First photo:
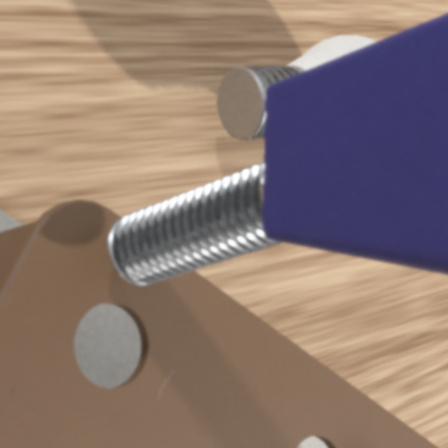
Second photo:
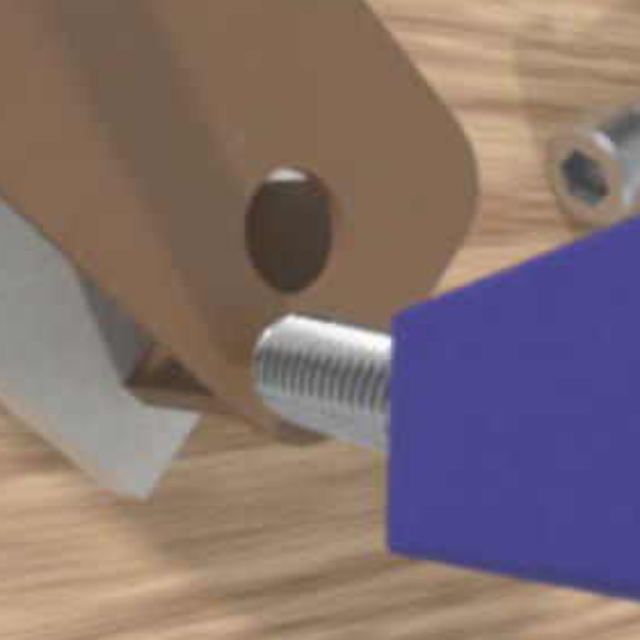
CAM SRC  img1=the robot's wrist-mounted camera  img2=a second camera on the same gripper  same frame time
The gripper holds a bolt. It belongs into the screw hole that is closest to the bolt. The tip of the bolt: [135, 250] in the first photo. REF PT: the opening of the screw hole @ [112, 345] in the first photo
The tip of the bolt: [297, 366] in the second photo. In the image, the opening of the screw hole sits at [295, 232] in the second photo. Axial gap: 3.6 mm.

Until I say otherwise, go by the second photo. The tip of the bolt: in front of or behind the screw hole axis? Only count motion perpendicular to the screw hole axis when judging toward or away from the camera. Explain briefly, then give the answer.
The second photo: tip at [297, 366], screw hole at [295, 232]
The first photo: tip at [135, 250], screw hole at [112, 345]
Let g be the gap along the axis, d the offset away from the second photo's camera, and s the offset downward in the second photo
s ≈ 9.8 mm
In the second photo it looks -0.3 mm out along the axis: 0.6 g + 0.8 d - 0.06 s = -0.3
In the first photo it looks 3.1 mm out along the axis: 0.53 g - 0.85 d - 0.07 s = 3.1
Solving: g = 3.5 mm, d = -2.3 mm
Answer: in front
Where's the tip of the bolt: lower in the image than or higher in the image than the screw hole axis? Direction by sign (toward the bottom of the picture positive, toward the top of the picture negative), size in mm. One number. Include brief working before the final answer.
Tip at [297, 366], screw hole at [295, 232]
Gap along the axis ≈ 3.6 mm
Pushed straight in, it lands at [268, 363]
Its miss has a component of 131.9 px toward the bottom of the picture
Scale that way ≈ 13.51 px/mm
Offset = 131.9 / 13.51 = 9.8 mm
Answer: 9.8
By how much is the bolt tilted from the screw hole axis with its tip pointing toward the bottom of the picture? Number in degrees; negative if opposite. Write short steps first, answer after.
Tip at [297, 366]
10 mm back along its center line: [370, 386]
If it were straight, that would be at [386, 374]
The difference has a component of 12.7 px toward the bottom of the picture
At about 14.75 px/mm, that's 12.7 / 14.75 = 0.9 mm
Its rear end leans asin(0.9 / 10) = 5° that way, so its tip points toward the top of the picture
Answer: -5
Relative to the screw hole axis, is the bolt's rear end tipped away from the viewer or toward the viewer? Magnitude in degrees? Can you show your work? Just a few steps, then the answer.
Tip at [297, 366]
10 mm back along its center line: [370, 386]
If it were straight, that would be at [386, 374]
The difference has a component of 13.9 px toward the viewer
At about 11.29 px/mm, that's 13.9 / 11.29 = 1.2 mm
Its rear end leans asin(1.2 / 10) = 7° that way, so its tip points away from the viewer
Answer: 7 deg toward
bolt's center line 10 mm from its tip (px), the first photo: [197, 229]
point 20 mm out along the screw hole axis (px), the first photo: [227, 334]
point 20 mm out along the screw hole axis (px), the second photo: [481, 228]
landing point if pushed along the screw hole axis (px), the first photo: [117, 254]
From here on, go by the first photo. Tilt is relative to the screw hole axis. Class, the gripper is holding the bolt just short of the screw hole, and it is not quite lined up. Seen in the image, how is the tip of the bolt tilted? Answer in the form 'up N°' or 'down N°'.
down 5°
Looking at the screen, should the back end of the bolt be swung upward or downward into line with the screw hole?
downward
